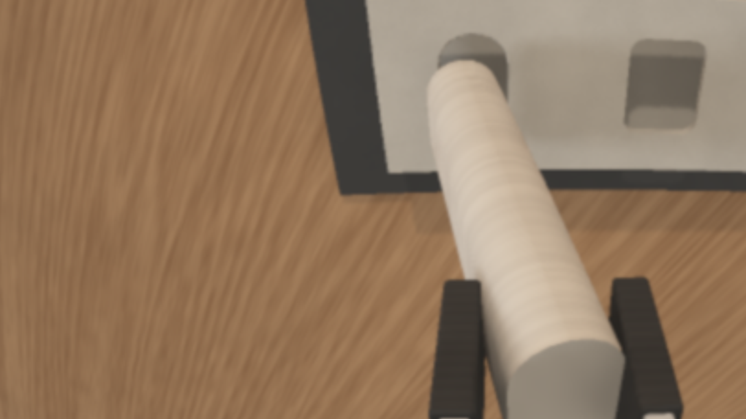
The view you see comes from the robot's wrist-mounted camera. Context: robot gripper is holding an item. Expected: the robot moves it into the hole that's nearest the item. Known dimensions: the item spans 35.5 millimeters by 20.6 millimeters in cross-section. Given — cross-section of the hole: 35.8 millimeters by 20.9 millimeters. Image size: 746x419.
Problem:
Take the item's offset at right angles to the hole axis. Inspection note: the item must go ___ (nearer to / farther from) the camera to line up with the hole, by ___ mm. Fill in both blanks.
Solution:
Nearer to, 1.9 mm
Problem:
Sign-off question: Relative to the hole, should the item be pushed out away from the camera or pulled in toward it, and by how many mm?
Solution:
In toward the camera, 1.9 mm
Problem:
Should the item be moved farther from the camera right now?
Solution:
No
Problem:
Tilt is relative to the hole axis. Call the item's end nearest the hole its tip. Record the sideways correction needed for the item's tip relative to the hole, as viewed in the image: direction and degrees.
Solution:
Right, 12°
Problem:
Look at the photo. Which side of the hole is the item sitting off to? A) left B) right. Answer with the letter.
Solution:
A
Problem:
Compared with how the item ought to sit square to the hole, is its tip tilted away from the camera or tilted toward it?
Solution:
Away from the camera
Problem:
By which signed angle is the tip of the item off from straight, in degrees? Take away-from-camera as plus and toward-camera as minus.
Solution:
+2°
